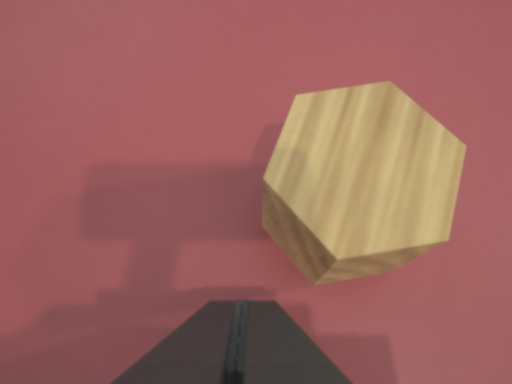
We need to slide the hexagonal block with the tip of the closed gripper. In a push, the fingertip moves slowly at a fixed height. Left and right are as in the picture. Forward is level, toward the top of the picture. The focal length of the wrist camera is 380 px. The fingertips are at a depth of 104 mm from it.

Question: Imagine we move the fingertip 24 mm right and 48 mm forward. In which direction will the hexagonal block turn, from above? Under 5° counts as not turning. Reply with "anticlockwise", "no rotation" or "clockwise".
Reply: clockwise

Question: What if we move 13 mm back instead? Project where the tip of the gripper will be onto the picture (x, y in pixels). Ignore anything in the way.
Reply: (242, 377)
